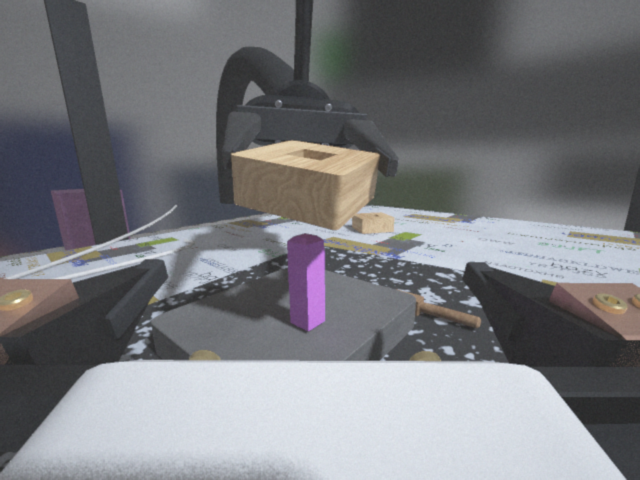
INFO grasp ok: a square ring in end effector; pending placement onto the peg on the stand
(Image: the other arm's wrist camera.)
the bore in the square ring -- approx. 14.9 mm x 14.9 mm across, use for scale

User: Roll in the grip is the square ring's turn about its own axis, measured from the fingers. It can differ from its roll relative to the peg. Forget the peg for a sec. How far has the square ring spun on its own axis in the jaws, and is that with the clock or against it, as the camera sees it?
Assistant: 31 degrees with the clock
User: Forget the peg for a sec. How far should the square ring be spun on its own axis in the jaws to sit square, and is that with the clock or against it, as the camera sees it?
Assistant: 31 degrees against the clock
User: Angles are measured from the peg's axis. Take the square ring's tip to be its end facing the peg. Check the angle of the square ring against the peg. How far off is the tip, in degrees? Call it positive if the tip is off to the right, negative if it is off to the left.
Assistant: -4°
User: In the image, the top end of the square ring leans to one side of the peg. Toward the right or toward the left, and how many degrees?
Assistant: Toward the right, 4°
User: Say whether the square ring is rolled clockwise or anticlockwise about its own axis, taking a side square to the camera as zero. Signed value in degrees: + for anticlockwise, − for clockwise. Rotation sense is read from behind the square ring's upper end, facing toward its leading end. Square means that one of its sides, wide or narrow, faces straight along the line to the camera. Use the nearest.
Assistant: -27
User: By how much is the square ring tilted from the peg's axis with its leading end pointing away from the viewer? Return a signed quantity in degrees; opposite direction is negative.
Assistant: +13
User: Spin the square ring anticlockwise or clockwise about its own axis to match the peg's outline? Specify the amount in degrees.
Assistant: 15° clockwise
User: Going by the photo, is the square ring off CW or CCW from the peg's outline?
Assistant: It's off 15° CCW.
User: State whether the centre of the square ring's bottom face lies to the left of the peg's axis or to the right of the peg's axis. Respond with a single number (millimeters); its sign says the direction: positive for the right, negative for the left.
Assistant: +1.9
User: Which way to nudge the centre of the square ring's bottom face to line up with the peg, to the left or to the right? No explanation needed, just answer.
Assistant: Left
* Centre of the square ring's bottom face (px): (309, 200)
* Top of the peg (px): (305, 235)
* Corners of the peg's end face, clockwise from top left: (293, 236), (305, 232), (317, 235), (305, 238)
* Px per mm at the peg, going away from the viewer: 0.6
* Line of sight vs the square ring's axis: 70°
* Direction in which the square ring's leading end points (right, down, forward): [-0.07, 0.89, 0.45]
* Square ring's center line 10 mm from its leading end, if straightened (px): (308, 174)
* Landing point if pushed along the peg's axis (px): (310, 234)
